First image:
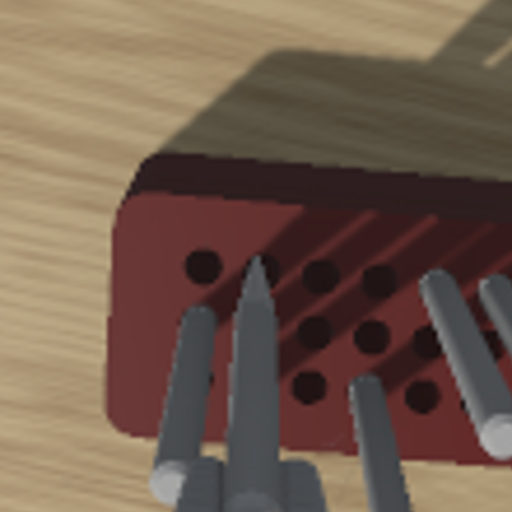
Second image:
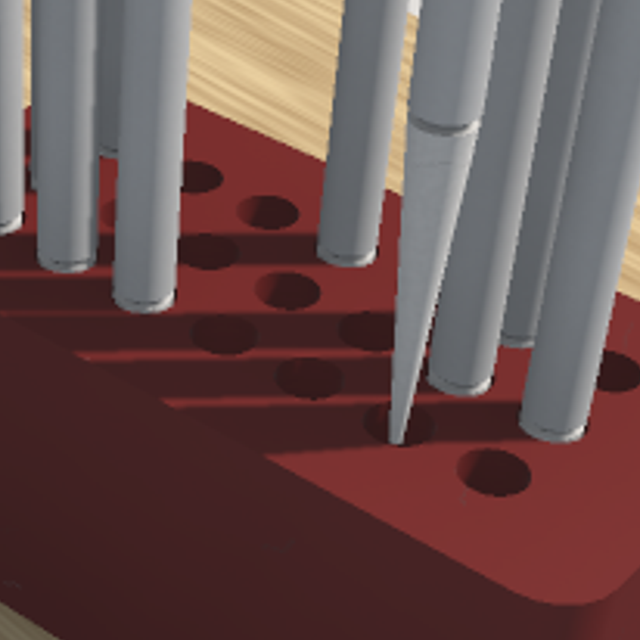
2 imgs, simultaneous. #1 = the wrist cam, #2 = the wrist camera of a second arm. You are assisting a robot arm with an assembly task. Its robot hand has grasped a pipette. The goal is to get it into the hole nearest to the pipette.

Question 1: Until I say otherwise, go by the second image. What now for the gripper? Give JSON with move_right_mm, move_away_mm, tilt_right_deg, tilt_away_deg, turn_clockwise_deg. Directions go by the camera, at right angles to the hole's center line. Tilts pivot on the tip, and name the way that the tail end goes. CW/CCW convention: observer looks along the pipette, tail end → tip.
{"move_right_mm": 0.1, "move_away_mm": 2.6, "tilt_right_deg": 0, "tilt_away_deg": 0, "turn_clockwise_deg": 0}
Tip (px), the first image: (256, 258)
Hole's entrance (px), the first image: (262, 272)
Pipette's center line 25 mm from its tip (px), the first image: (255, 301)
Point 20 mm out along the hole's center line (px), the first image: (261, 306)
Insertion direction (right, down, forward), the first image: [0.00, -0.32, 0.95]
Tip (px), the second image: (395, 440)
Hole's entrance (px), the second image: (399, 423)
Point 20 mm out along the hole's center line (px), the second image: (426, 239)
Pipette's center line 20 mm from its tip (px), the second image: (423, 253)
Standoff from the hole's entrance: 0 mm
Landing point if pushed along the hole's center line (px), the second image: (395, 441)
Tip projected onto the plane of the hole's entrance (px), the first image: (256, 258)
